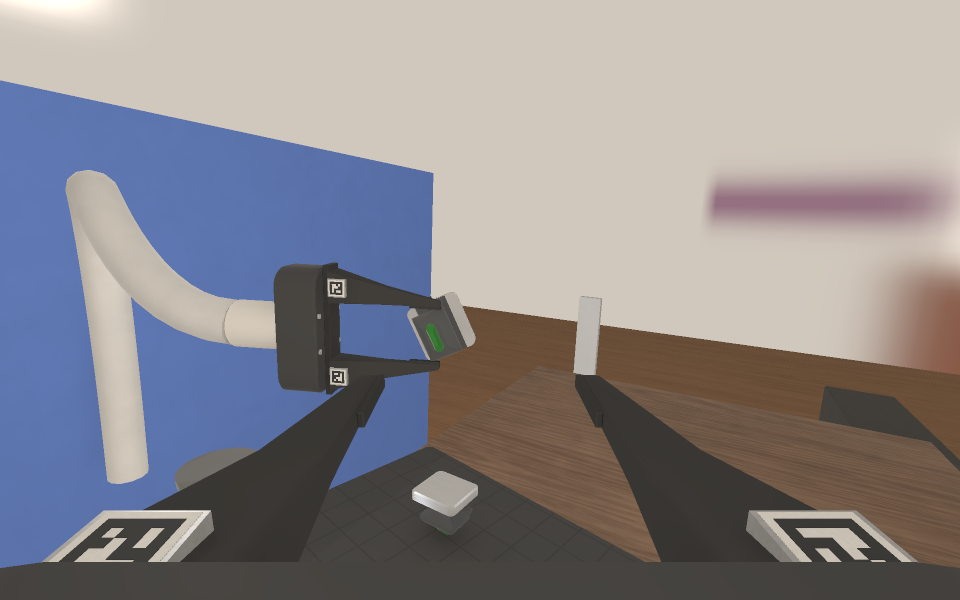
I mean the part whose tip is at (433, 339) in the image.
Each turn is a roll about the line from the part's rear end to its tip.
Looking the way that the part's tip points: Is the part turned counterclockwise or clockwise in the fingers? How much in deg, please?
clockwise, 25.4°
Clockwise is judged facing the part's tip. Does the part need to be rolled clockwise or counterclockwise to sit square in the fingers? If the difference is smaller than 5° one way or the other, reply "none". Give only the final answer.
clockwise
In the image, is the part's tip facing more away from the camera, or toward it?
toward
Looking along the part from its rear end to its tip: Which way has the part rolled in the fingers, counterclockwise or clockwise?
clockwise
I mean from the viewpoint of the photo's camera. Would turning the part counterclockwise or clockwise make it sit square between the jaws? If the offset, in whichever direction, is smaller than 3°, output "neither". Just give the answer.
clockwise
